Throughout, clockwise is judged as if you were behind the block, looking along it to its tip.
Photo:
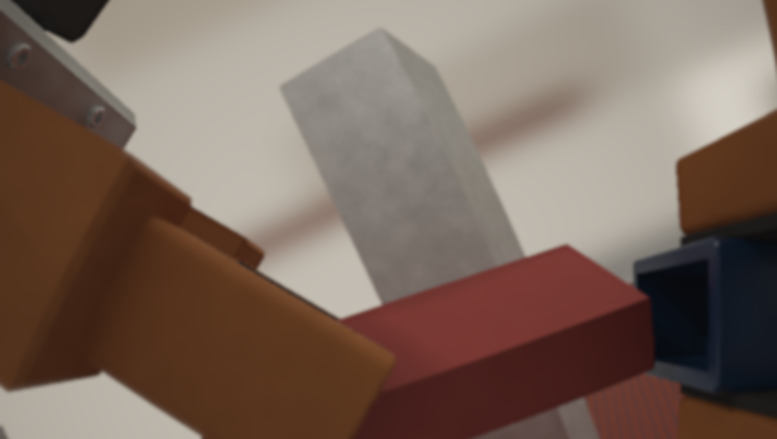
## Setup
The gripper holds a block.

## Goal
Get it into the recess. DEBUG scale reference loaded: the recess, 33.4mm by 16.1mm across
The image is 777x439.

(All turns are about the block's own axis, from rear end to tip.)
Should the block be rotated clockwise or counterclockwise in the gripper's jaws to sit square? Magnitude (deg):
counterclockwise, 24.4°
